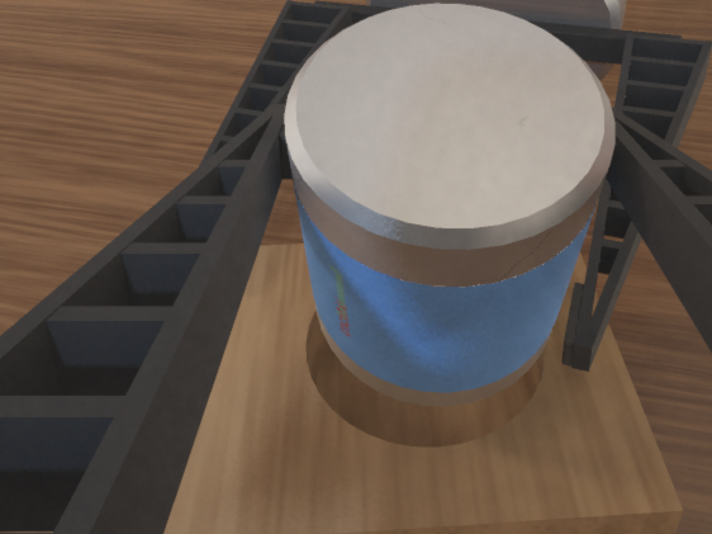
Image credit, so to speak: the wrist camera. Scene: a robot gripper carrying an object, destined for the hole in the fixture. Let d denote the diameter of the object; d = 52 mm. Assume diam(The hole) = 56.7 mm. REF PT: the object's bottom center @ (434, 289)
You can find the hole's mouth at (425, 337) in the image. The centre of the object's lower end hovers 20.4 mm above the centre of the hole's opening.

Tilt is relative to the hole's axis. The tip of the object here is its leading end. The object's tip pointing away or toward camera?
away
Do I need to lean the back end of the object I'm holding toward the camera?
No.
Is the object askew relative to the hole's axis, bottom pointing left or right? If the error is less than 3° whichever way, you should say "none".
none
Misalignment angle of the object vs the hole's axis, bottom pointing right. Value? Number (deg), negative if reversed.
-1
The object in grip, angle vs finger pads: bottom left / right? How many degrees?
0°
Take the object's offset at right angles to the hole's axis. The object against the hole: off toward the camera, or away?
toward the camera
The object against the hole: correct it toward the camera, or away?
away
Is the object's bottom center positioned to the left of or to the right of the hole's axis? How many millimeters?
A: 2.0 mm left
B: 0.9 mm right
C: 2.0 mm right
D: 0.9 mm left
C
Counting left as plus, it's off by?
-2.0 mm
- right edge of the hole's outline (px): (544, 341)
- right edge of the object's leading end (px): (544, 293)
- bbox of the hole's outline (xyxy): [306, 254, 544, 446]
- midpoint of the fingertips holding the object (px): (440, 124)
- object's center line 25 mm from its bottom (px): (439, 224)
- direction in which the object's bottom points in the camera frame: [0.00, 0.68, 0.73]
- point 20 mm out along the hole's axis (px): (425, 275)
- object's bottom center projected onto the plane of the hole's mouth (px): (433, 352)
